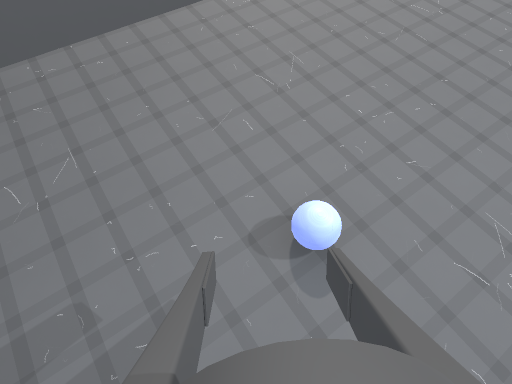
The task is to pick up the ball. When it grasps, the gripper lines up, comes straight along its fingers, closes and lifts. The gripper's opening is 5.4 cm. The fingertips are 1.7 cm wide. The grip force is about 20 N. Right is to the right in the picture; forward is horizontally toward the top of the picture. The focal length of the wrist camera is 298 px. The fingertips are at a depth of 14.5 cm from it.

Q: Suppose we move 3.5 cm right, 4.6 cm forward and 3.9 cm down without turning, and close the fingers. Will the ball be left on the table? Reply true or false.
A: false

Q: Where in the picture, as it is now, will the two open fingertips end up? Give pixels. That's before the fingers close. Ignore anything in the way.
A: (278, 216) and (358, 214)

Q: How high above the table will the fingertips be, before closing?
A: 2.7 cm
